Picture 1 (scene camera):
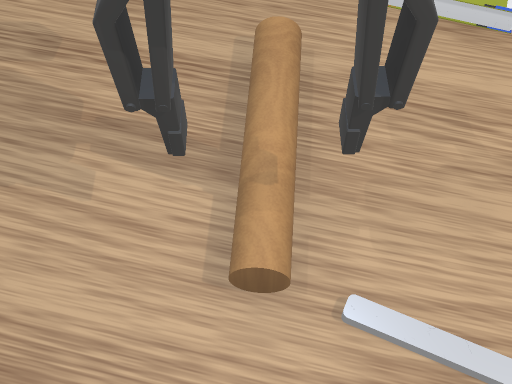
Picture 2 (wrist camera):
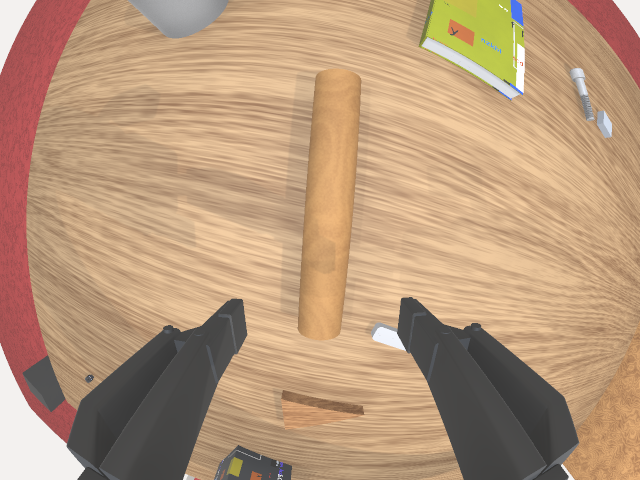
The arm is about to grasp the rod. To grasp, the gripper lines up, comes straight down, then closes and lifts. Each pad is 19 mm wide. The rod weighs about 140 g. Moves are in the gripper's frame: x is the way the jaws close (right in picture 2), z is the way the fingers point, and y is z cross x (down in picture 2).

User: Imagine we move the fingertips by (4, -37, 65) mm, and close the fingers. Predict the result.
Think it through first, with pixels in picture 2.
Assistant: Open fingertips: (272, 232) and (382, 231)
Their height above the table: 30 mm
Way in: clear.
The fingers overlap it by 7 mm from their tips.
They meet a corner or a slope.
That's too steep for friction to hold.
Answer: It slips out of the fingers as they lift.

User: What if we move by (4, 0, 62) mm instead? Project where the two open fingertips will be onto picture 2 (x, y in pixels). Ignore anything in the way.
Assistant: (273, 281) and (380, 280)

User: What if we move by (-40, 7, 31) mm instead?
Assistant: (204, 303) and (323, 308)
